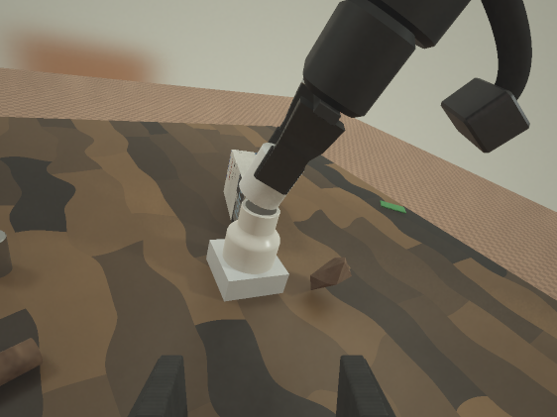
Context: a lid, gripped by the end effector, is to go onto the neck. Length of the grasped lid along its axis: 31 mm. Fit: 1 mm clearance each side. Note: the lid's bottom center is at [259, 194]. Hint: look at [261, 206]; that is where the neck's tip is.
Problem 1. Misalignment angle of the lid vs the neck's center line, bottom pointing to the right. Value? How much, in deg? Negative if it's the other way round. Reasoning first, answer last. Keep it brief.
Bottom at [259, 194]
10 mm back along its center line: [266, 183]
If it were straight, that would be at [262, 181]
The difference has a component of 4.5 px to the right
At about 1.49 px/mm, that's 4.5 / 1.49 = 3.0 mm
Its rear end leans asin(3.0 / 10) = 17° that way, so its bottom points to the left
=> -17
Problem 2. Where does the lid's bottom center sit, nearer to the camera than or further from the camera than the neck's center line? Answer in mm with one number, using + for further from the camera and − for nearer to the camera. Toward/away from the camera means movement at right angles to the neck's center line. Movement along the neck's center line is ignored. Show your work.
Bottom at [259, 194], neck at [261, 206]
Gap along the axis ≈ 6.2 mm
Pushed straight on, it lands at [257, 201]
Its miss has a component of 3.9 px further from the camera
Scale that way ≈ 0.68 px/mm
Offset = 3.9 / 0.68 = 5.7 mm
=> 5.7
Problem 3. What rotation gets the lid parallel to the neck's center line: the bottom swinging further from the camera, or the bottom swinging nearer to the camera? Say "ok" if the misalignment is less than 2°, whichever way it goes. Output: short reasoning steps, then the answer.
Bottom at [259, 194]
10 mm back along its center line: [266, 183]
If it were straight, that would be at [262, 181]
The difference has a component of 0.3 px nearer to the camera
At about 0.61 px/mm, that's 0.3 / 0.61 = 0.5 mm
Its rear end leans asin(0.5 / 10) = 3° that way, so its bottom points further from the camera
=> Nearer
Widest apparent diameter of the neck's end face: 38 px
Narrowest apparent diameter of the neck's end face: 18 px
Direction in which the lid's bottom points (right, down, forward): [-0.50, 0.70, 0.51]
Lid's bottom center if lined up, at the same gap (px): [263, 199]
